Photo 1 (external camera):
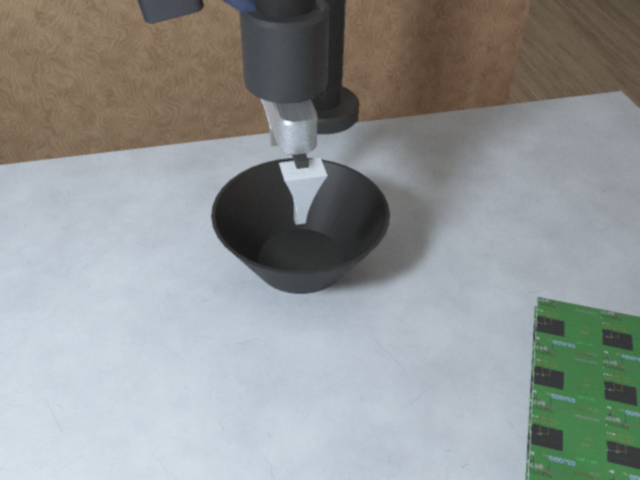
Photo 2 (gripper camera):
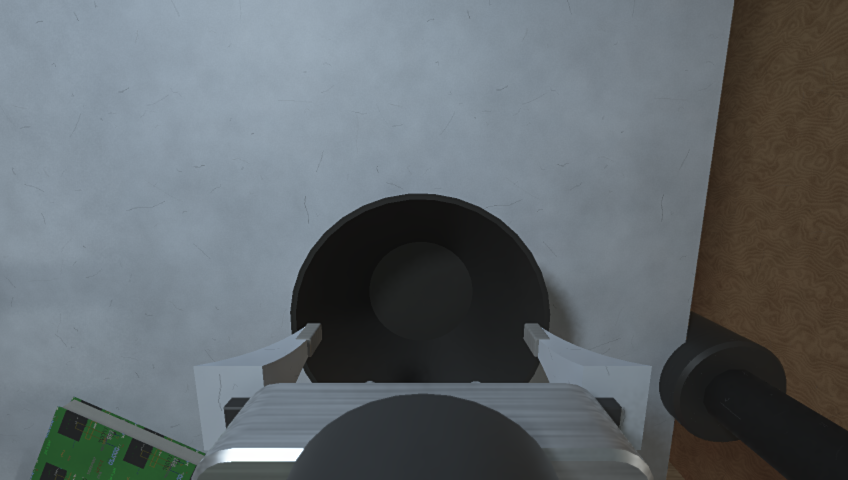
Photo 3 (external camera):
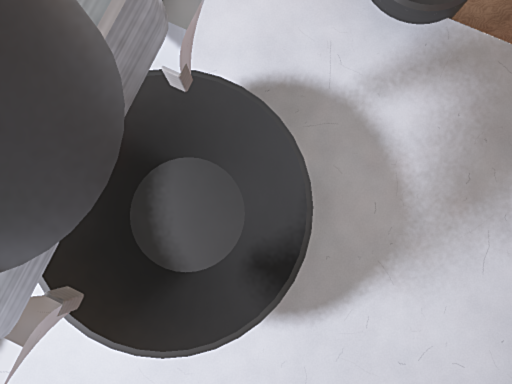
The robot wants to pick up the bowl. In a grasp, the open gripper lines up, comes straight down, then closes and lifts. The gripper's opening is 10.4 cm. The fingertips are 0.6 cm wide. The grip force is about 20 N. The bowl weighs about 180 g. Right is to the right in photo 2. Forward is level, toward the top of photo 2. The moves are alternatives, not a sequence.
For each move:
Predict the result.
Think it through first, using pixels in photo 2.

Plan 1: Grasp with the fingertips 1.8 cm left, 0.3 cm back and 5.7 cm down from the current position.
Open fingertips: (320, 299) and (472, 299)
Their height above the table: 4.2 cm
Way in: a finger hits the bowl at (298, 304).
Answer: A finger hits the bowl on the way in.

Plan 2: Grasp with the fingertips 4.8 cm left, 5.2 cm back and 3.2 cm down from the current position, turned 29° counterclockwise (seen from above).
Open fingertips: (278, 421) and (419, 350)
Their height above the table: 6.7 cm
Way in: clear.
Between the pads: nothing. They close 0.4 cm short of it.
Answer: The fingers miss it, and close on air.
